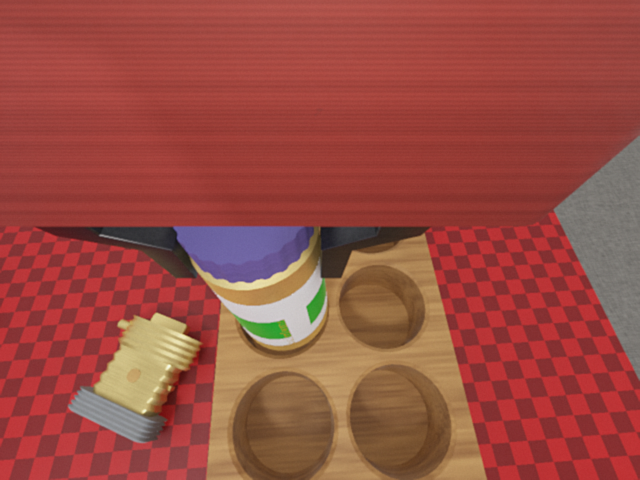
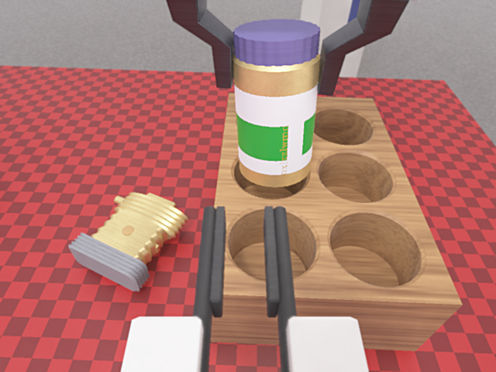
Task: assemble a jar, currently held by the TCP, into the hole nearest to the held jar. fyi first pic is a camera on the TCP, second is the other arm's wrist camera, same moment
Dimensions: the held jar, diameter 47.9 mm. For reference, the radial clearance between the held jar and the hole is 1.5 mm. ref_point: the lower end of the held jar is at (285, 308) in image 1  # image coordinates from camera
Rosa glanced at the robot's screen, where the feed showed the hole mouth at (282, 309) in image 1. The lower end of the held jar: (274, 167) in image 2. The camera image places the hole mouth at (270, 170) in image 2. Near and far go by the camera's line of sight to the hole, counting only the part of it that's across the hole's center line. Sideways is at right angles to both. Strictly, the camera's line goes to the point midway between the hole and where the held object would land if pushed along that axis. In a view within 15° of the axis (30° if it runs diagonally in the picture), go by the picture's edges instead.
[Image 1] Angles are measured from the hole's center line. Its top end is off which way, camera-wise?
Away from the camera.

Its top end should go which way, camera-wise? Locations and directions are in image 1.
Toward the camera.

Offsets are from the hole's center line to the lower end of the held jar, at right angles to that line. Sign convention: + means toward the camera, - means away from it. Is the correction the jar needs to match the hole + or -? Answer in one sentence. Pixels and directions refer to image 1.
The correction is -.

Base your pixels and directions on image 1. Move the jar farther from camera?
Yes

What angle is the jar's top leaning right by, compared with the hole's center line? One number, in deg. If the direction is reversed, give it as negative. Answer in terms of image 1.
-2
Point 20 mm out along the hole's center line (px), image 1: (278, 298)
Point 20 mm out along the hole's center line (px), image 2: (272, 147)
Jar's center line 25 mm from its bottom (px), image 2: (275, 135)
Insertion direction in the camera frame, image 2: [-0.02, 0.71, 0.70]
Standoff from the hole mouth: 0.35 cm
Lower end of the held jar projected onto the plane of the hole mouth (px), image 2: (274, 171)
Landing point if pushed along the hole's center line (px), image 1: (286, 310)

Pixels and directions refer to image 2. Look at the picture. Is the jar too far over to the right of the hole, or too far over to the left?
right

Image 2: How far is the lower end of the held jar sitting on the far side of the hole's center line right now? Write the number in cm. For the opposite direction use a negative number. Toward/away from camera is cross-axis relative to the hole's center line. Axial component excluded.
-0.06
